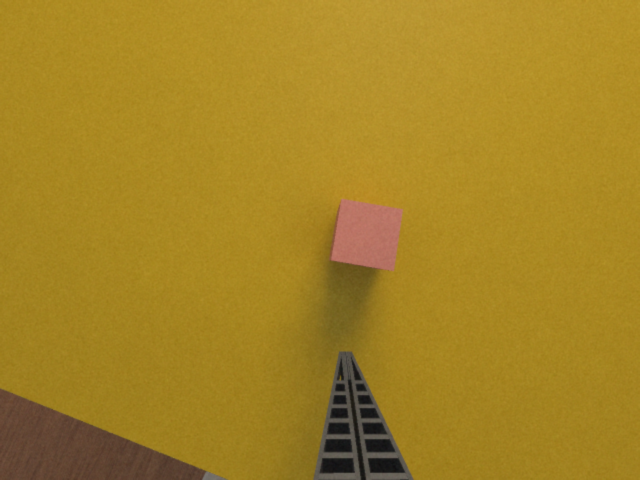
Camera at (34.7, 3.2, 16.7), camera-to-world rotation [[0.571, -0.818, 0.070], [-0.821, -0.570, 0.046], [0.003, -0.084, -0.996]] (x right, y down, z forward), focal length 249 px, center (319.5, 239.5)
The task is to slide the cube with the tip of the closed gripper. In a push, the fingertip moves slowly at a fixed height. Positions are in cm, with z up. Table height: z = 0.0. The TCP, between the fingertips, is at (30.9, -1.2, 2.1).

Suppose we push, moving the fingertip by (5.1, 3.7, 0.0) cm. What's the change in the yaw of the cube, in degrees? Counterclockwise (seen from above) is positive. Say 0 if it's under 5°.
-22

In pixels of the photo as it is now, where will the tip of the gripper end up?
(342, 248)

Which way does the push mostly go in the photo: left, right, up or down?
up

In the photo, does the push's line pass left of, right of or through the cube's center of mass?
Left of it

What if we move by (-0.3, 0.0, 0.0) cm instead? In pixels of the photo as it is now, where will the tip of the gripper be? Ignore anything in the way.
(341, 365)

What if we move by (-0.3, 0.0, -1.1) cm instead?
(340, 357)
